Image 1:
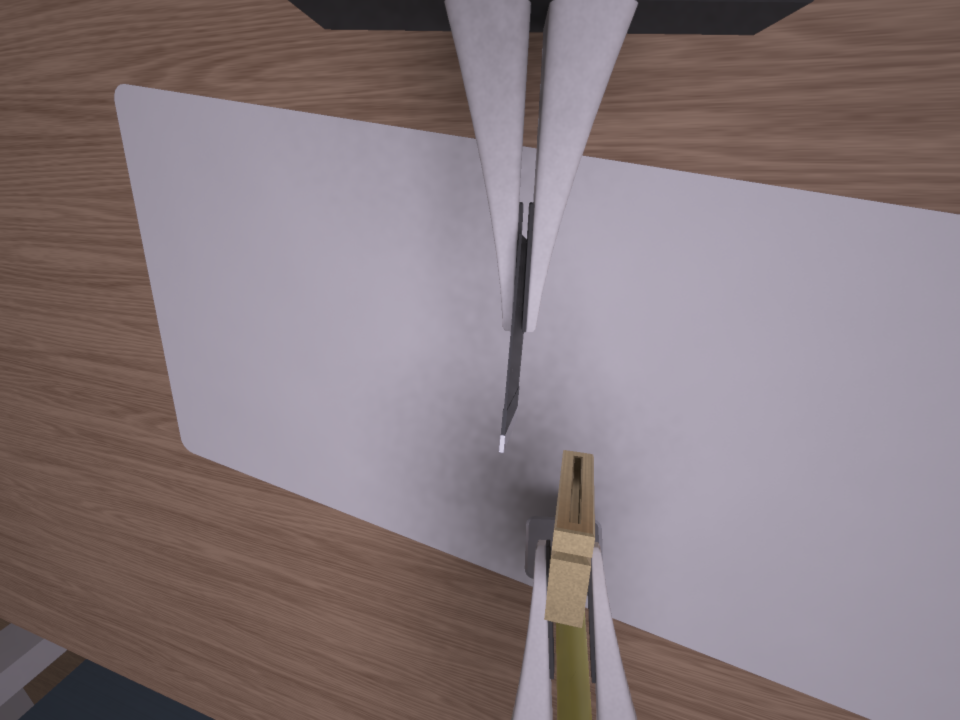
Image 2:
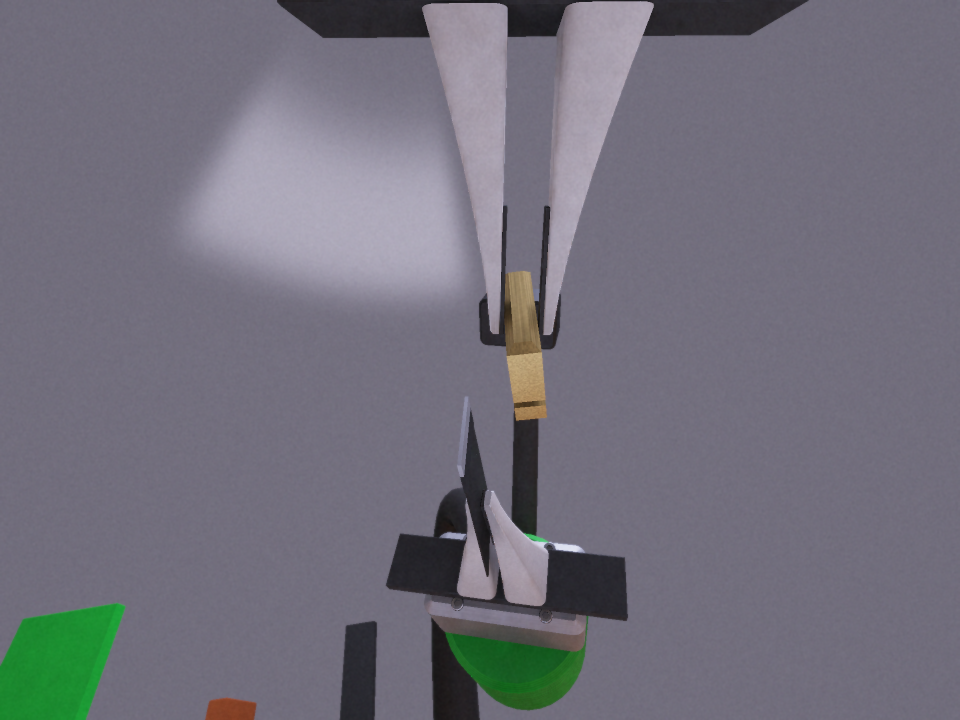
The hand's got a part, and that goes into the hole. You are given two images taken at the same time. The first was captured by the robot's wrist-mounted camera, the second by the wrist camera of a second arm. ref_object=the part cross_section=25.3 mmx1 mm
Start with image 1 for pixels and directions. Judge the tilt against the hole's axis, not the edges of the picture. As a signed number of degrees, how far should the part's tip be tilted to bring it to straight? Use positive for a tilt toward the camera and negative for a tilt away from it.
-8°
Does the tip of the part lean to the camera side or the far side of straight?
It leans to the camera side, by 8°.
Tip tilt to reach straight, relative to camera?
8° away from the camera.
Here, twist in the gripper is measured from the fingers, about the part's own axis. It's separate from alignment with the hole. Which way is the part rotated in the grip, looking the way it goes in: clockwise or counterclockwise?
clockwise
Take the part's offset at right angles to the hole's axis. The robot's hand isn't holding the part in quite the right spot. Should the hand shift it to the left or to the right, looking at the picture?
It should shift it to the right.
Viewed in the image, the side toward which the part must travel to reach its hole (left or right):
Right
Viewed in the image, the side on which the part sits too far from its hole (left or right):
Left
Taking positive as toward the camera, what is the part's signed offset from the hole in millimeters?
-15.2 mm
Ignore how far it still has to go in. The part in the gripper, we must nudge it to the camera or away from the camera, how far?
To the camera, 15.2 mm.
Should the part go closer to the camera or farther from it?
Closer
